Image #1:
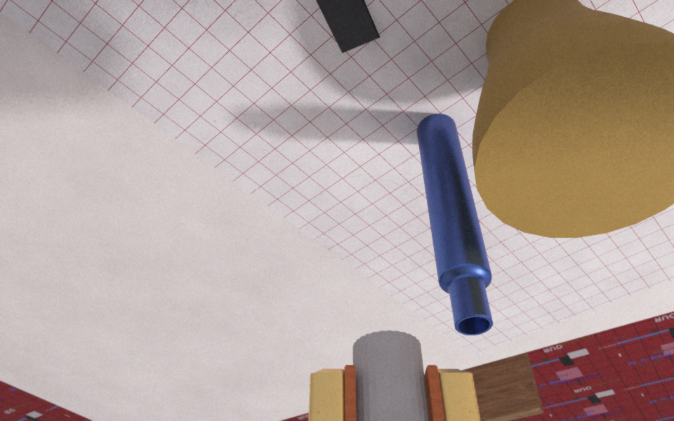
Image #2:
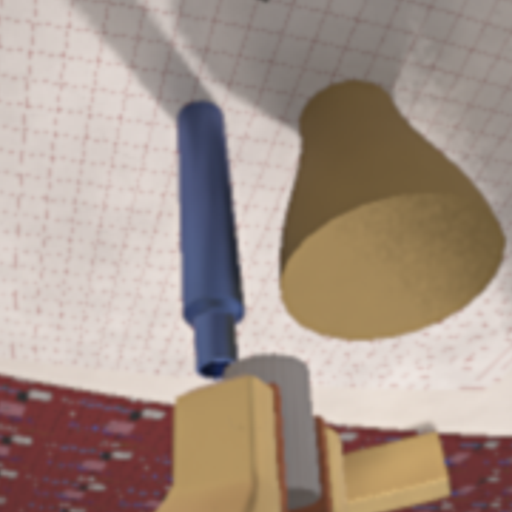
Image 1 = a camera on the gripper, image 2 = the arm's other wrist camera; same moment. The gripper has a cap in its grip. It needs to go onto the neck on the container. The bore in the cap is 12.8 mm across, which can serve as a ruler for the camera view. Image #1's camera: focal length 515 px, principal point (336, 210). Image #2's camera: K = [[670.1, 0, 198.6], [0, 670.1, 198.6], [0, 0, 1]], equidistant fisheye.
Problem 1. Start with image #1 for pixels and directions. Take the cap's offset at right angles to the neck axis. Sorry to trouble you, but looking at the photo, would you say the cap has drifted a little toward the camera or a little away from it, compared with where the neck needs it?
toward

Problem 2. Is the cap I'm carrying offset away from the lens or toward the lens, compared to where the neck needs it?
It's offset toward the lens.
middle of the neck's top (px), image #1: (473, 325)
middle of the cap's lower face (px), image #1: (386, 346)
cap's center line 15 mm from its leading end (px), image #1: (390, 408)
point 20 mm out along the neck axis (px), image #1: (485, 384)
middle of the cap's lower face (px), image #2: (266, 373)
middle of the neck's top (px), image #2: (217, 370)
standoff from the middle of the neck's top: 26 mm
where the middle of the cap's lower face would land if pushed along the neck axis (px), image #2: (254, 270)
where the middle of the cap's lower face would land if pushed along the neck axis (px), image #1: (382, 265)

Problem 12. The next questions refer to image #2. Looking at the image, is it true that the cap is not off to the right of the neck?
No

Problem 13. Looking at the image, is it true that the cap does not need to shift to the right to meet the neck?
Yes
